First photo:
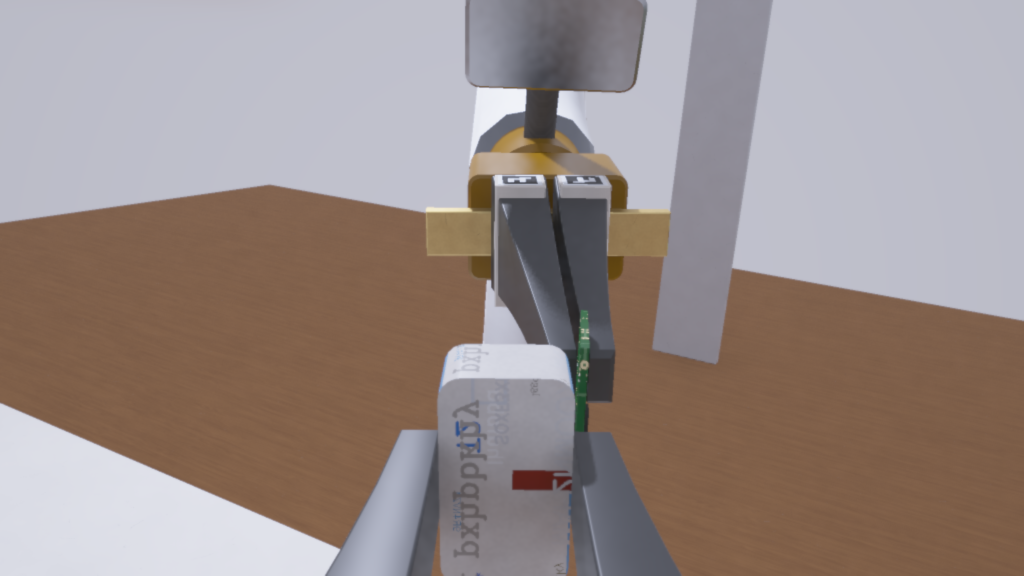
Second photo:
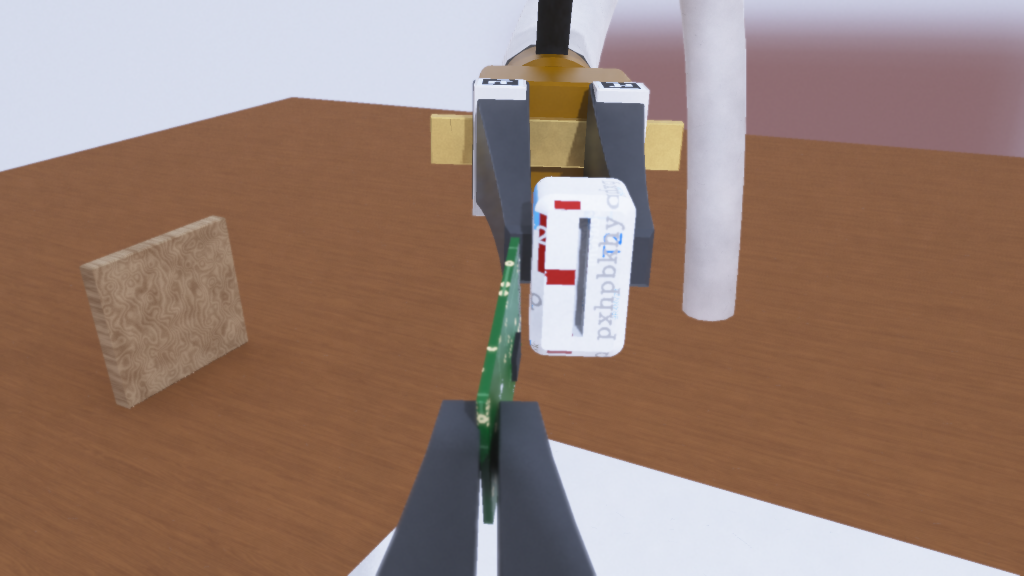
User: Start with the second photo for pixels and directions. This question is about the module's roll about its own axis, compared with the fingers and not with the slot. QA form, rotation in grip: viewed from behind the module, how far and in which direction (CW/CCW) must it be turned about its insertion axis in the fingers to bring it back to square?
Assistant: 3° CW
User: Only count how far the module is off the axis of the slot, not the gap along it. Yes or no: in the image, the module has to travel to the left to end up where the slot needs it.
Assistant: No
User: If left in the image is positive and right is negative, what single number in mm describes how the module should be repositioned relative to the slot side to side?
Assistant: -13.3 mm
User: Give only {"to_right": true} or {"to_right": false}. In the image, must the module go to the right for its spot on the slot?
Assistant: {"to_right": true}
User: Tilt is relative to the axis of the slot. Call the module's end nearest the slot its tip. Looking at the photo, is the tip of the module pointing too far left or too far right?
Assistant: It's pointing too far right.
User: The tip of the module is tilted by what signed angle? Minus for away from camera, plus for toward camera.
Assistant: +10°
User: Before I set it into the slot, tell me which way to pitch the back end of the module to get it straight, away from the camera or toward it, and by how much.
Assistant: Toward the camera by 10°
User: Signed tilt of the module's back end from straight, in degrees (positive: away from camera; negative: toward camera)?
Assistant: +10°
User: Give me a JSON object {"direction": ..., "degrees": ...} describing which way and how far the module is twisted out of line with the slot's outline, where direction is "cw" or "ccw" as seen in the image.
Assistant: {"direction": "ccw", "degrees": 2}
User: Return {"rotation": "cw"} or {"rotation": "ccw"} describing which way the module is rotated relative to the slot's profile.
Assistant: {"rotation": "ccw"}
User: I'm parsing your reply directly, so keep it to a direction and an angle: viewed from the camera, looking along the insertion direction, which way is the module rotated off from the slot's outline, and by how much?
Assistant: counterclockwise 2°
